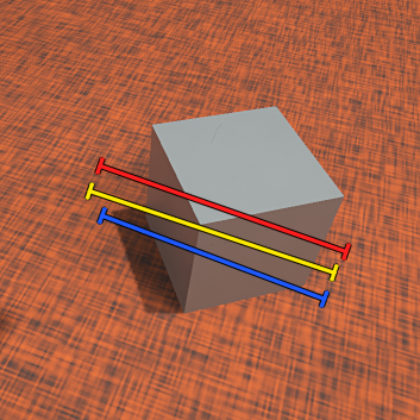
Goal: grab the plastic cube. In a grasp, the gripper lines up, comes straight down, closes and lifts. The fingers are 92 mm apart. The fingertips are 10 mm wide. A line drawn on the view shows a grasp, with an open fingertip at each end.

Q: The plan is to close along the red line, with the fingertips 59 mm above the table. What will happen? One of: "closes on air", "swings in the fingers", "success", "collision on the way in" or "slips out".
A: closes on air
